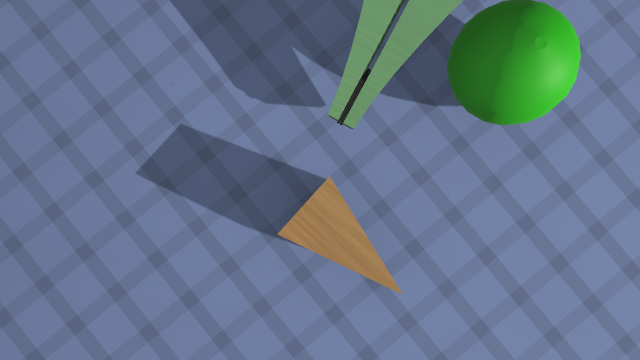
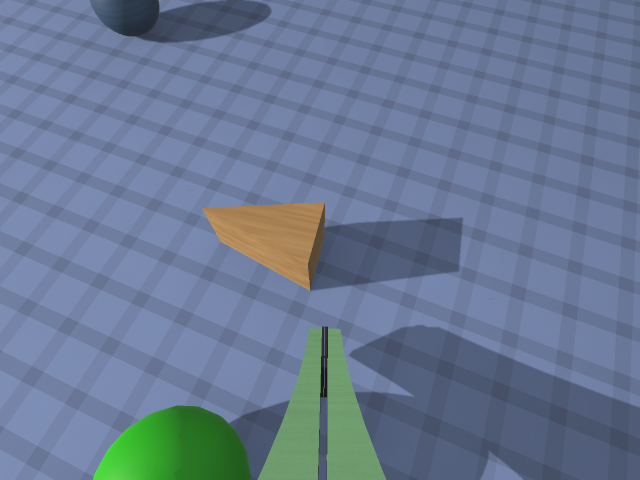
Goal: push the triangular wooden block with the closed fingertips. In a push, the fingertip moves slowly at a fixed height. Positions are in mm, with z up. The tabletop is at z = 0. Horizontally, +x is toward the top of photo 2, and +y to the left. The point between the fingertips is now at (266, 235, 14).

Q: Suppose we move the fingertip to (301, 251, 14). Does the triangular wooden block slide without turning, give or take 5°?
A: No

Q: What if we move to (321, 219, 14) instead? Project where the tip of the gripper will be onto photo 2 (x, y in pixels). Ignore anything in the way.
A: (357, 224)

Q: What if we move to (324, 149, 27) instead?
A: (512, 205)

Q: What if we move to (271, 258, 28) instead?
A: (266, 320)
